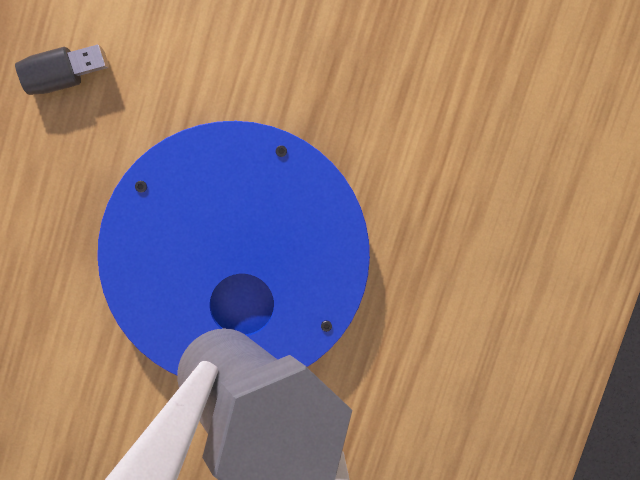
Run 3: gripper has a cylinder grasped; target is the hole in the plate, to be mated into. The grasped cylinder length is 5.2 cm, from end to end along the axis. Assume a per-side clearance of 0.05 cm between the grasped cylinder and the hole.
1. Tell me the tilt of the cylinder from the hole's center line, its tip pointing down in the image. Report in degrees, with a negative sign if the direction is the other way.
0
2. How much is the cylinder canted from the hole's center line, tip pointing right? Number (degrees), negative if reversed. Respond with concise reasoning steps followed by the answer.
Tip at (218, 368)
50 mm back along its center line: (284, 439)
If it were straight, that would be at (196, 450)
The difference has a component of 86.9 px right
At about 4.97 px/mm, that's 86.9 / 4.97 = 17.5 mm
Its back end leans asin(17.5 / 50) = 20° that way, so its tip points left
=> -20
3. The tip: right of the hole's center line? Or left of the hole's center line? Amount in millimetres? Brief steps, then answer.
Tip at (218, 368), hole at (242, 305)
Gap along the axis ≈ 62.9 mm
Pushed straight in, it lands at (232, 315)
Its miss has a component of 9.9 px left
Scale that way ≈ 2.59 px/mm
Offset = 9.9 / 2.59 = 3.8 mm
=> 3.8 mm left
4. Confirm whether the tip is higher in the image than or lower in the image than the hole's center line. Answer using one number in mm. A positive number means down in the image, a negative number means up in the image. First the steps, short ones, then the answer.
Tip at (218, 368), hole at (242, 305)
Gap along the axis ≈ 62.9 mm
Pushed straight in, it lands at (232, 315)
Its miss has a component of 10.5 px down in the image
Scale that way ≈ 2.52 px/mm
Offset = 10.5 / 2.52 = 4.2 mm
=> 4.2
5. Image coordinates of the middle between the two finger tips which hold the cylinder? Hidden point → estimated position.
(269, 412)
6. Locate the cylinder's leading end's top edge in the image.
(217, 334)
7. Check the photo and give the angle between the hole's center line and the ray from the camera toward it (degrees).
13
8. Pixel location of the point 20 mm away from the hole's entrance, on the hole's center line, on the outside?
(239, 317)
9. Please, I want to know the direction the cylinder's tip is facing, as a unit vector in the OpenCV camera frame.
[-0.43, -0.09, 0.90]
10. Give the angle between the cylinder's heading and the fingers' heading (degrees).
26
